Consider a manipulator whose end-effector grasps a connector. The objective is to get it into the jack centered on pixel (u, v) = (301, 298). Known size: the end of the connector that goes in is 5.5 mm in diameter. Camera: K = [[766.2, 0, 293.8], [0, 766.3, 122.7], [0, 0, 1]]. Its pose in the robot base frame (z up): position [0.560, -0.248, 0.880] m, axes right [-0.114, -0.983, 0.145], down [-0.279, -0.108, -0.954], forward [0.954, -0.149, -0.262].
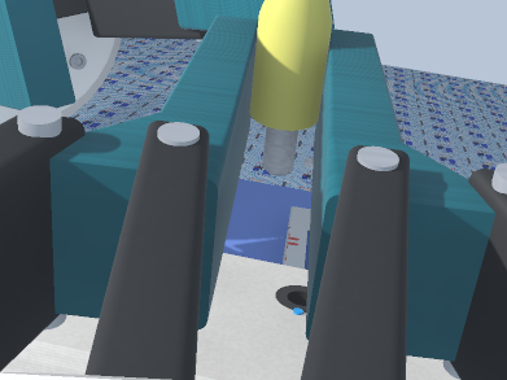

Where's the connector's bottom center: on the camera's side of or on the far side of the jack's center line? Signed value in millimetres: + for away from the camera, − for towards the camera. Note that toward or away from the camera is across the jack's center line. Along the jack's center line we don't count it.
-11.2
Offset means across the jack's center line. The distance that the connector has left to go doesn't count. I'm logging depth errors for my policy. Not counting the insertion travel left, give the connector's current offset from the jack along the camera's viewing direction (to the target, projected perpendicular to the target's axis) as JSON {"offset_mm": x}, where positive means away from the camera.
{"offset_mm": -11.2}
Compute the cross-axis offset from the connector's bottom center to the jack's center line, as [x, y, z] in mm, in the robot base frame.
[9.6, -10.1, 0.0]
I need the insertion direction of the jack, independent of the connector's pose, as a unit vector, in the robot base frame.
[0.00, 0.00, -1.00]
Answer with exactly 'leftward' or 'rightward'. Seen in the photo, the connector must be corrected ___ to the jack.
rightward
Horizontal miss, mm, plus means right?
-8.3 mm
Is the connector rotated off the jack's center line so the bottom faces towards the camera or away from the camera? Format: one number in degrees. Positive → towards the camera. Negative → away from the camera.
-12
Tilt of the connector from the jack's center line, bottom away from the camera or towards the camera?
Away
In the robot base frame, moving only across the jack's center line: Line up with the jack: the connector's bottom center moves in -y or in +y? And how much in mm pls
-y, 10.1 mm
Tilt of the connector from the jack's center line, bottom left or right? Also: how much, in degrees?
Right, 1 degree
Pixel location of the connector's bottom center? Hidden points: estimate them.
[277, 170]
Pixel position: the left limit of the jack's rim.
[287, 296]
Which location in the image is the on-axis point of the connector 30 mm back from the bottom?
[297, 6]
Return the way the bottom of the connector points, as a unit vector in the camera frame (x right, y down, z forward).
[-0.11, 0.89, 0.45]
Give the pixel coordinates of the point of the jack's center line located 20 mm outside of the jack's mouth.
[317, 205]
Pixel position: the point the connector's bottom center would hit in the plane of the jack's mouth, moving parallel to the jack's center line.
[255, 320]
